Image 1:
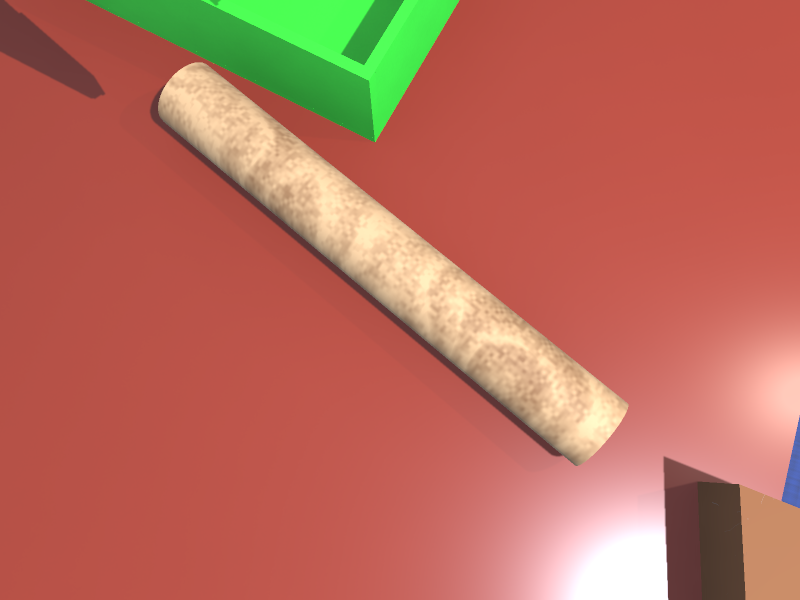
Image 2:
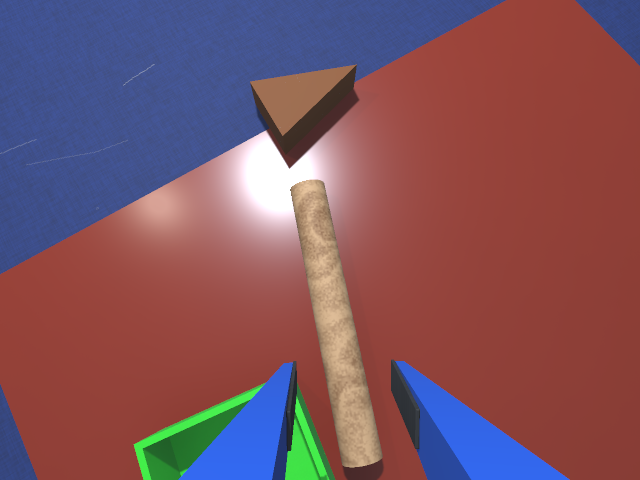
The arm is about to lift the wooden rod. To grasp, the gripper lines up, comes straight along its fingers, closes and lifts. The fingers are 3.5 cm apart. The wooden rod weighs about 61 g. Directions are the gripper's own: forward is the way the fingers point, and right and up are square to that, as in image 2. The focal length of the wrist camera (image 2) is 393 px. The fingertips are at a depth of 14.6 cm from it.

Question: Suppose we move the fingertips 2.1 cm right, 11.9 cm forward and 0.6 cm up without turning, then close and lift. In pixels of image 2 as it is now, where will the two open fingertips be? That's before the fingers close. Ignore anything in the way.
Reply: (336, 291) and (388, 290)

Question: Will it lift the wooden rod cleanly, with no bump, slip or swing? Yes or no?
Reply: No

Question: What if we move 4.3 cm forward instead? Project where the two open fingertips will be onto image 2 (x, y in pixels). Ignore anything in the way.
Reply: (301, 338) and (373, 337)

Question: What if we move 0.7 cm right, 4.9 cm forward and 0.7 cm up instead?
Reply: (314, 320) and (385, 319)
